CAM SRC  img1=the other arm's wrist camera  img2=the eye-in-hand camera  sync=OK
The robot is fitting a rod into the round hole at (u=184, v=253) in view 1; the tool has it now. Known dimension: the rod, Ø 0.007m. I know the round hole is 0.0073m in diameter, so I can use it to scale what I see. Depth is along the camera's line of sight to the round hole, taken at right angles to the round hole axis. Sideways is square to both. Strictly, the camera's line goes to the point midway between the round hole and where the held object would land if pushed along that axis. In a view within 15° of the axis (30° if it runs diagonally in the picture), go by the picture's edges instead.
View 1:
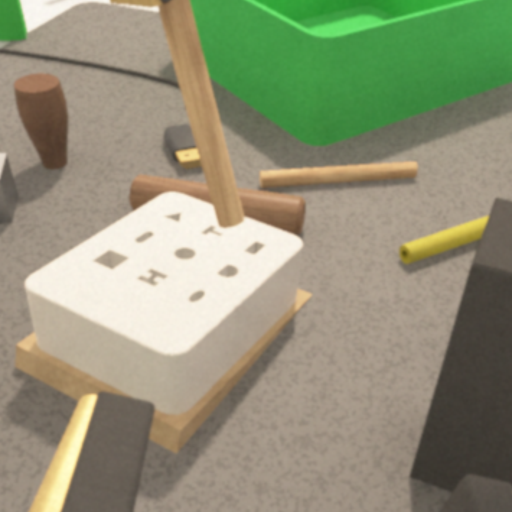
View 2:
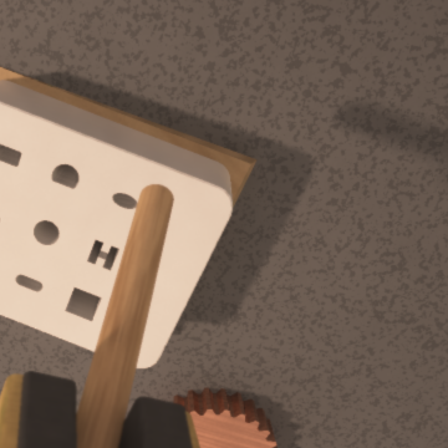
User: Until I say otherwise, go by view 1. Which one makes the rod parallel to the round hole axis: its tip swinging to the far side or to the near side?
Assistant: far side
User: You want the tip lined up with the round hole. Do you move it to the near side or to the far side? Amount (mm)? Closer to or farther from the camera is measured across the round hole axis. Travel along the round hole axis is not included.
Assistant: far side, 35.9 mm
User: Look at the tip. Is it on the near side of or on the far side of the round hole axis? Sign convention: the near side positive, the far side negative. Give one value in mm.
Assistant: +35.9
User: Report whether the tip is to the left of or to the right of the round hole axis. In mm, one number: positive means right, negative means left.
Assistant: +13.2
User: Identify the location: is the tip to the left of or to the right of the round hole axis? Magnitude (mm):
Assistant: right, 13.2 mm
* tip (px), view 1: [231, 222]
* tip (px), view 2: [156, 198]
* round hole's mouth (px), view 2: [46, 232]
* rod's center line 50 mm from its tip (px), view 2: [106, 392]
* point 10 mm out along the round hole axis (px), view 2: [37, 247]
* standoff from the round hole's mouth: 33.0 mm
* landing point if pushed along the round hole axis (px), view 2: [166, 156]
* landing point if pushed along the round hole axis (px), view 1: [228, 323]
